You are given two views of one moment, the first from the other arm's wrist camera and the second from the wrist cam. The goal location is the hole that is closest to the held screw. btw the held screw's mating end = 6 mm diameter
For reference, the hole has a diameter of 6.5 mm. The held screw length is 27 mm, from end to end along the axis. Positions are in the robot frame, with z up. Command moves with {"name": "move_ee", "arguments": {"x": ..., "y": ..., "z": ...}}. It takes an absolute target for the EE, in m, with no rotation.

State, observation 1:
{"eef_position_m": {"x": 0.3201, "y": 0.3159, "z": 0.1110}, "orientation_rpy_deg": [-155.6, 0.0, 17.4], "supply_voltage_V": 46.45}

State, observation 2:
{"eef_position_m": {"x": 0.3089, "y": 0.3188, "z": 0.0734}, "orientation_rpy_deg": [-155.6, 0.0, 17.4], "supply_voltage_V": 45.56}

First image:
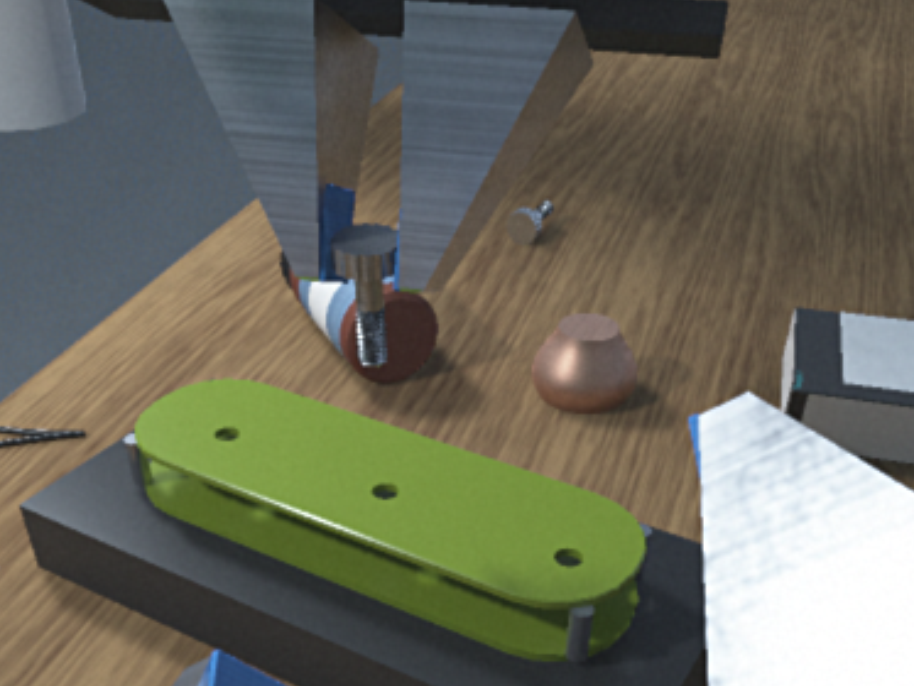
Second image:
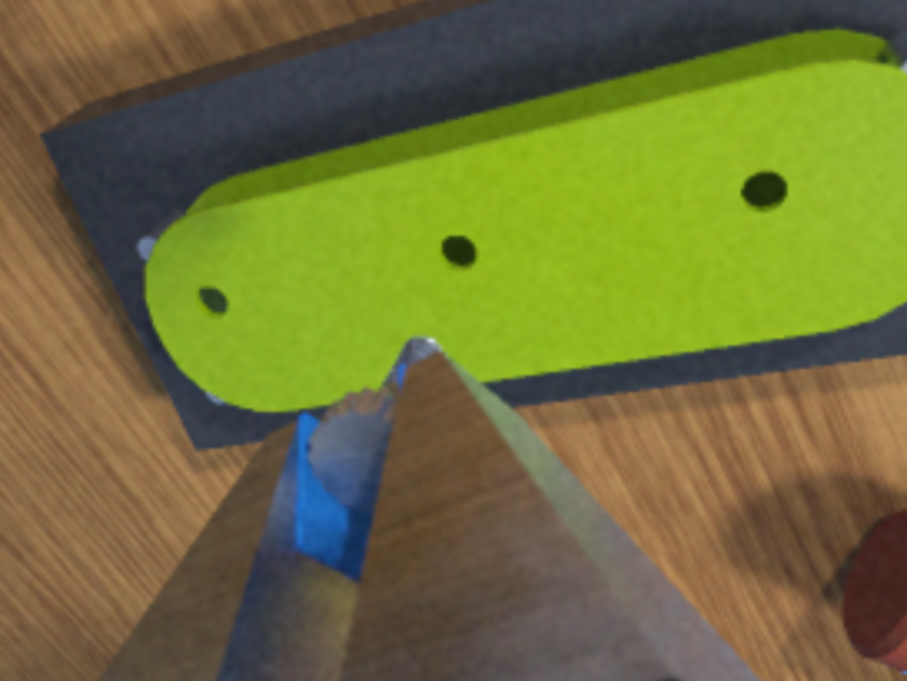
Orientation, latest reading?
[-155.6, 0.0, 17.4]
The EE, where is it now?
{"x": 0.3089, "y": 0.3188, "z": 0.0734}
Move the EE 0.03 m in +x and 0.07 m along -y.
{"name": "move_ee", "arguments": {"x": 0.3389, "y": 0.2488, "z": 0.0734}}
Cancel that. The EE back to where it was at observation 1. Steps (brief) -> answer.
Now at {"x": 0.3089, "y": 0.3188, "z": 0.0734}
Move by {"x": 0.0112, "y": -0.0029, "z": 0.0376}
x: 0.3089 + 0.0112 = 0.3201
y: 0.3188 - 0.0029 = 0.3159
z: 0.0734 + 0.0376 = 0.1110
=> {"name": "move_ee", "arguments": {"x": 0.3201, "y": 0.3159, "z": 0.1110}}
